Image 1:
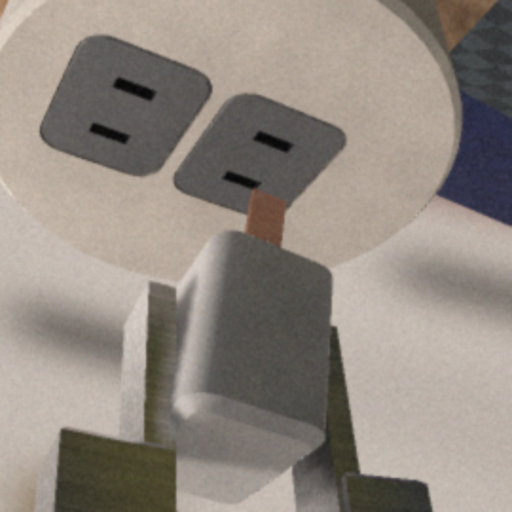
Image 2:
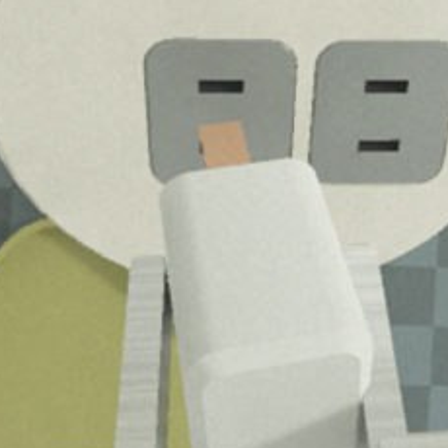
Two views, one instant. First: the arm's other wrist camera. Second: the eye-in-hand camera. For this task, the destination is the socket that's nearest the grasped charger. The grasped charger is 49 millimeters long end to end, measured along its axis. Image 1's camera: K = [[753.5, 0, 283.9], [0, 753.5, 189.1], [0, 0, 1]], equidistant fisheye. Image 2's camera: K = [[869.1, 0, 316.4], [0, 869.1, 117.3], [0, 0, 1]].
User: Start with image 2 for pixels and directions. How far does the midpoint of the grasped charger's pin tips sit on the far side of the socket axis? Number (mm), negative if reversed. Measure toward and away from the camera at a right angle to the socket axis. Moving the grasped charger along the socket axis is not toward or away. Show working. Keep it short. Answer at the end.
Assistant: Image 2: tip at (221, 156), socket at (221, 117)
Image 1: tip at (253, 217), socket at (257, 161)
Let g be the gap along the axis, d the offset away from image 2's camera, and s the offset to the right in image 2
s ≈ 0.0 mm
In image 2 it looks 6.1 mm out along the axis: 0.58 g + 0.81 d = 6.1
In image 1 it looks 10.1 mm out along the axis: 0.74 g - 0.59 d - 0.31 s = 10.1
Solving: g = 12.5 mm, d = -1.4 mm
=> -1.4
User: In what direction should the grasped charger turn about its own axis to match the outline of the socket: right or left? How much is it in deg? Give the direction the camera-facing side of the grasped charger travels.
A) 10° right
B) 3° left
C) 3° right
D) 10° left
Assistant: C
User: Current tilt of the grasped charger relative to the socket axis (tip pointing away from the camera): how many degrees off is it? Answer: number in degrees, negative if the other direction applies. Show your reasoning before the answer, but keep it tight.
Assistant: Tip at (221, 156)
30 mm back along its center line: (254, 303)
If it were straight, that would be at (222, 298)
The difference has a component of 7.9 px away from the camera
At about 5.23 px/mm, that's 7.9 / 5.23 = 1.5 mm
Its tail end leans asin(1.5 / 30) = 3° that way, so its tip points towards the camera
=> -3
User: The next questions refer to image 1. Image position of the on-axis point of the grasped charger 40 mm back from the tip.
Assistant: (225, 408)
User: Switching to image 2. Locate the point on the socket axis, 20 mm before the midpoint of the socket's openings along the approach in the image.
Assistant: (221, 194)
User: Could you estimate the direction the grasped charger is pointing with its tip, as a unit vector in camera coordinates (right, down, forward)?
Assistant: [-0.23, -0.62, 0.75]
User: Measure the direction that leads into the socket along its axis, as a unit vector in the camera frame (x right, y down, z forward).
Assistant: [-0.09, -0.58, 0.81]
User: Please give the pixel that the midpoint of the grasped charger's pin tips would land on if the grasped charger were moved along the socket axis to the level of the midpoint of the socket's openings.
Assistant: (220, 111)
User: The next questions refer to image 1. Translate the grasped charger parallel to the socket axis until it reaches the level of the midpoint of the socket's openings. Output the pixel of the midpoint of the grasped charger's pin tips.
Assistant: (253, 166)
